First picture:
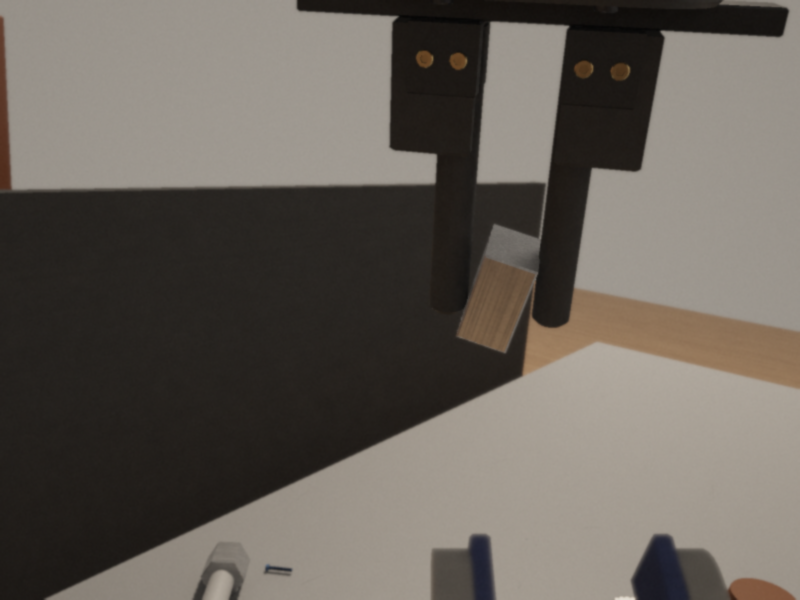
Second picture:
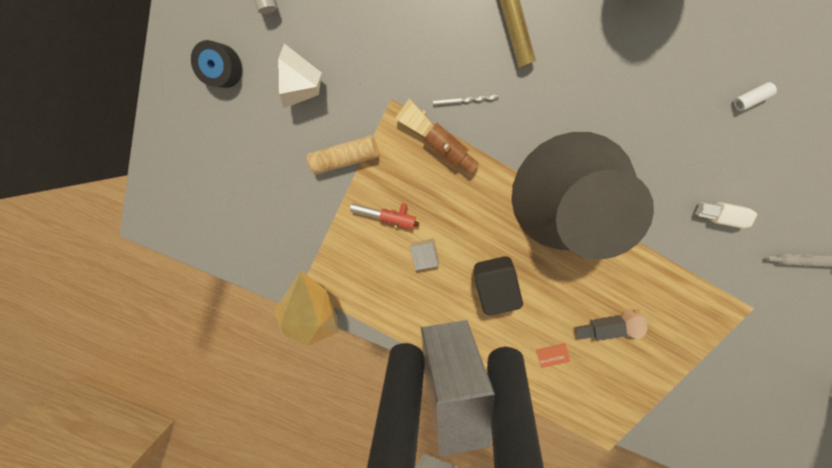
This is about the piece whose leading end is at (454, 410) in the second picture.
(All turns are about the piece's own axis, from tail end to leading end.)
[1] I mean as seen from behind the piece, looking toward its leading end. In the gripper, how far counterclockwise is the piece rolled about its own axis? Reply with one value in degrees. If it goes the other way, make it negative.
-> 14

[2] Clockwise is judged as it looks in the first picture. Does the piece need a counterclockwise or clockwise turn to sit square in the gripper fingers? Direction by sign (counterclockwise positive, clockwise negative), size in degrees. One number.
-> 14

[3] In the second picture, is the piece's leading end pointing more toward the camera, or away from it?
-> away
